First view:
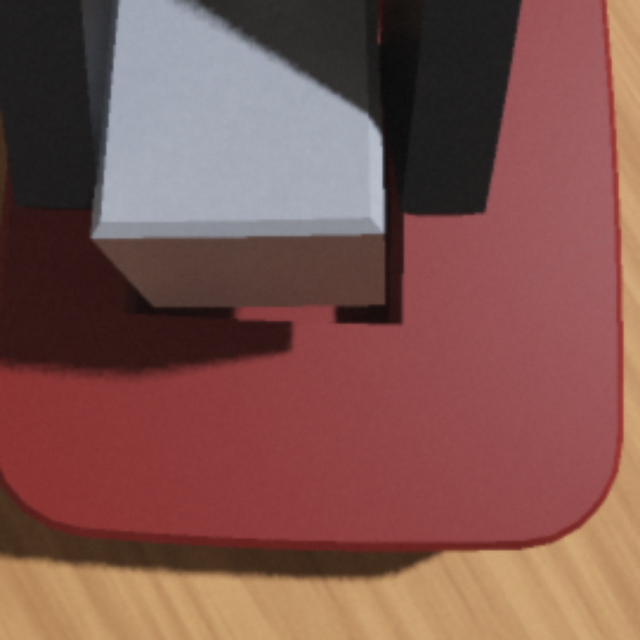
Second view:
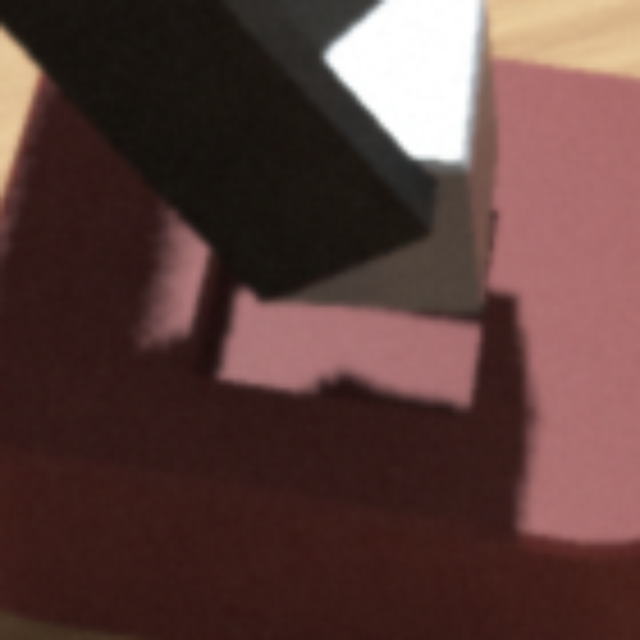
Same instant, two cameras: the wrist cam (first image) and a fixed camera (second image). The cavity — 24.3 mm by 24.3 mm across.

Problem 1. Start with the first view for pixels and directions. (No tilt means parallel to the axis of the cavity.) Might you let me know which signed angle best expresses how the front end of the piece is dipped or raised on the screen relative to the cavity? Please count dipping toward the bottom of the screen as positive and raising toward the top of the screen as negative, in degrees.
+7°

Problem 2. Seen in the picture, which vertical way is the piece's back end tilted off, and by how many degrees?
Up, 7°

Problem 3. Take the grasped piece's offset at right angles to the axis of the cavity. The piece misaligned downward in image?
Yes

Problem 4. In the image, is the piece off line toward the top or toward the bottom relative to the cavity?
Toward the bottom

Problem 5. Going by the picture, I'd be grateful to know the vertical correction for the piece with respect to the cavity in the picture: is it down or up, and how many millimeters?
Up, 3.1 mm

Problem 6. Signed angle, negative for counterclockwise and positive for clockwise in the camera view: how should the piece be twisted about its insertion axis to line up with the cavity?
2°

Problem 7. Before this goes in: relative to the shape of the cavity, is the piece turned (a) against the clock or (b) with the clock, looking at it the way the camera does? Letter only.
a

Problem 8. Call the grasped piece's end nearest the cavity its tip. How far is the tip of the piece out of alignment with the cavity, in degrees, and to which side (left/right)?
7 degrees, right

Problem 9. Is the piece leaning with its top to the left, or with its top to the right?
Top to the left
